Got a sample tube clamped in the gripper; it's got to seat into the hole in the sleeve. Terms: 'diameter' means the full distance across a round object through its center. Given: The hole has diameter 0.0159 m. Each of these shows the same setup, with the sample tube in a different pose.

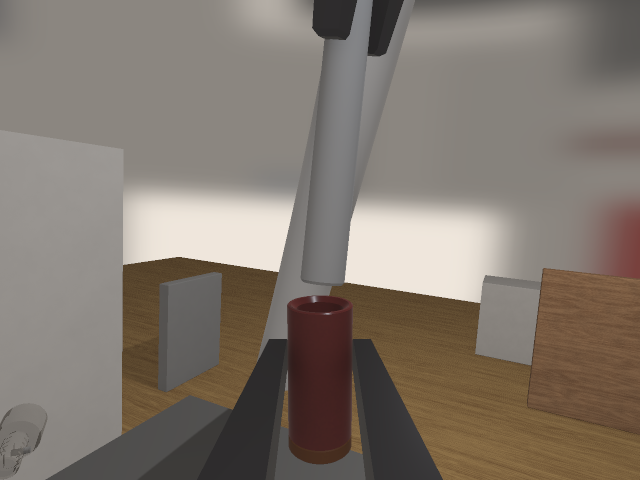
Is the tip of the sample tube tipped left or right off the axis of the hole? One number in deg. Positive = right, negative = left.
-6
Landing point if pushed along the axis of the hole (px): (322,301)
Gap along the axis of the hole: 6.4 mm

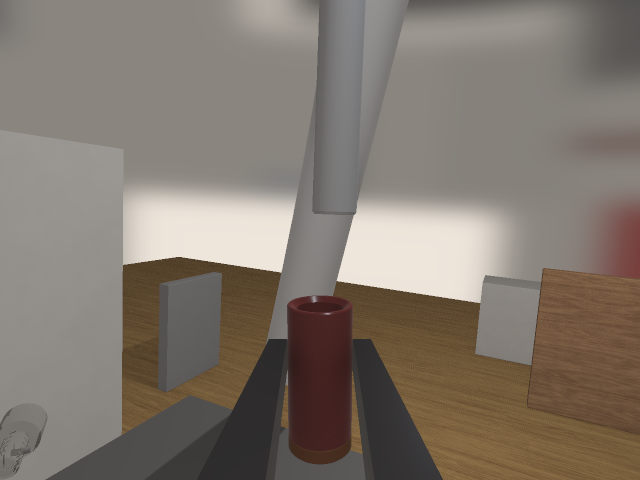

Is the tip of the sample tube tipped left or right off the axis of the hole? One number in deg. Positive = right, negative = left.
-2
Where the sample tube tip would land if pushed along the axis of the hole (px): (333,299)
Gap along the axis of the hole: 29.3 mm

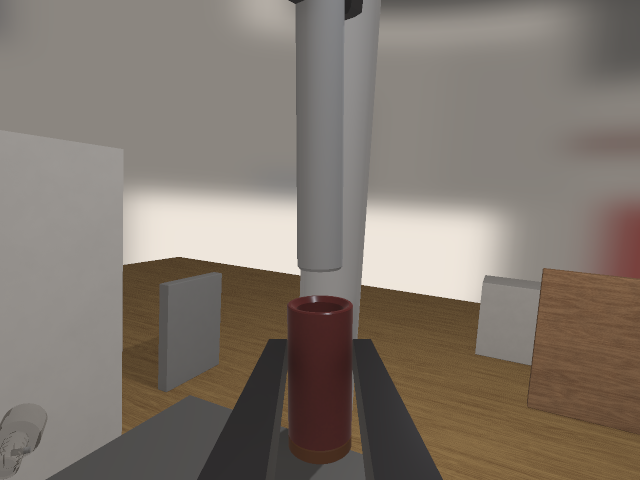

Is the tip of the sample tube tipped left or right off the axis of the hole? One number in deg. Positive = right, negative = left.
0
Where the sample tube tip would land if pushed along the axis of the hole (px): (319,303)
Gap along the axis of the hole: 11.9 mm
